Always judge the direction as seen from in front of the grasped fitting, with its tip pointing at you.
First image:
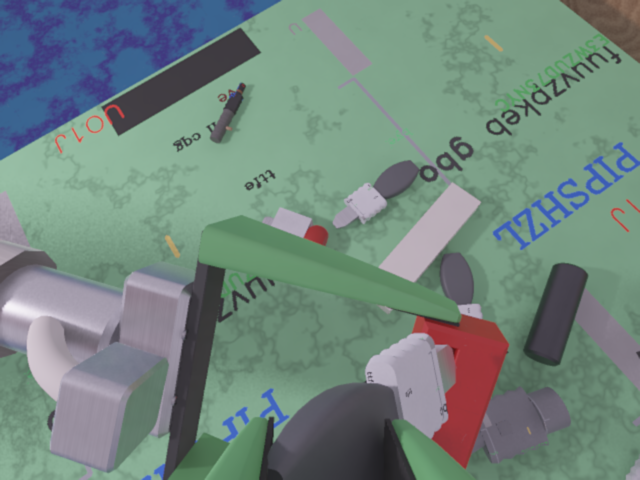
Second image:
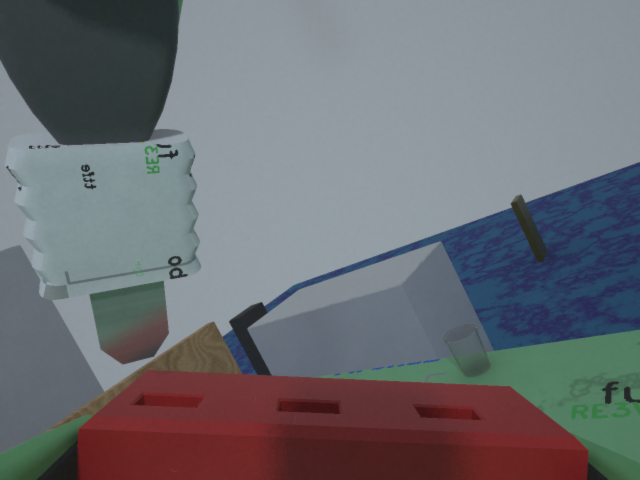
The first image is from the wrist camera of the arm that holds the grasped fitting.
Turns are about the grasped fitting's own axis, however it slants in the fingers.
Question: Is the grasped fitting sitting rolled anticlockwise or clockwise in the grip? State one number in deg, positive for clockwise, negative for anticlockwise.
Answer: 16

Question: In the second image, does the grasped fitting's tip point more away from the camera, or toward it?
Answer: Away
